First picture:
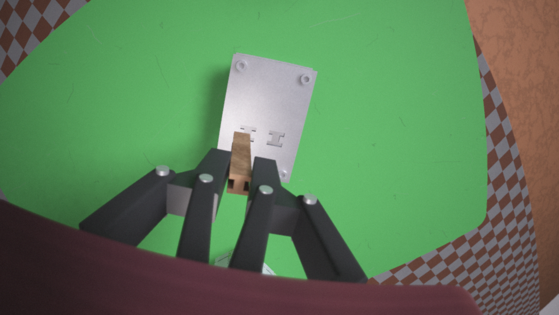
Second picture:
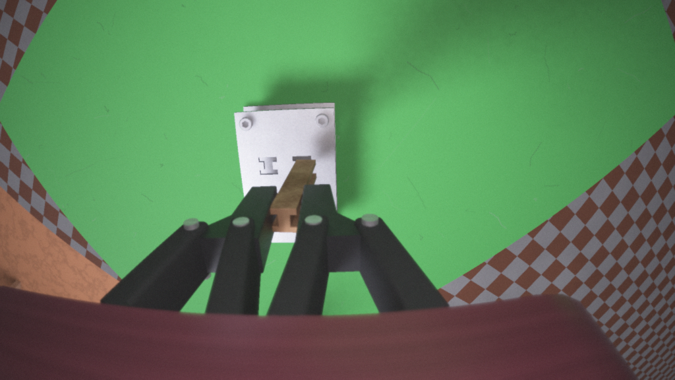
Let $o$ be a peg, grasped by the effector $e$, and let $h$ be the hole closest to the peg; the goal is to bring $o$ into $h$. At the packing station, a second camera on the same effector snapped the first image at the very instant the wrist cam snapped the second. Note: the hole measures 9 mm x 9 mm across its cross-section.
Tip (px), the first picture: (240, 139)
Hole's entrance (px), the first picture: (247, 133)
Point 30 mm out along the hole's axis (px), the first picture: (244, 153)
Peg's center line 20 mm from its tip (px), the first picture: (240, 154)
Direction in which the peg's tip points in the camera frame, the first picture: [-0.11, -0.41, 0.91]
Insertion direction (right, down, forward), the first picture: [-0.05, -0.40, 0.92]
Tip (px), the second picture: (306, 168)
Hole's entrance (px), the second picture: (302, 165)
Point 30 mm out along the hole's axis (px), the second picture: (294, 189)
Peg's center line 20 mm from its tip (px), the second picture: (299, 185)
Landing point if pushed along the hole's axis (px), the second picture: (308, 162)
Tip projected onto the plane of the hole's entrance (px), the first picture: (241, 134)
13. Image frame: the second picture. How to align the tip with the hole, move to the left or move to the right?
Left
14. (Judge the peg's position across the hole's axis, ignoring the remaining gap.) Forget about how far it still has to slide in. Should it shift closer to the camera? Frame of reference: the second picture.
No
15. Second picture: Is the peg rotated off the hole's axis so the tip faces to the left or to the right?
Right
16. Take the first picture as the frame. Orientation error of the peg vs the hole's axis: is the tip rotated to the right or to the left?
Left
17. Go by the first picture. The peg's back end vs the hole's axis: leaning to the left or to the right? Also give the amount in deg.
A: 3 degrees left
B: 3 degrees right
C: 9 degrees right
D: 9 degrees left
B
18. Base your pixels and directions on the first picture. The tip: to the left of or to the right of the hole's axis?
Left
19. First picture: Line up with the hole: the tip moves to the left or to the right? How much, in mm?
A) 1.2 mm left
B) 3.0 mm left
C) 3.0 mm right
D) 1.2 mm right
C
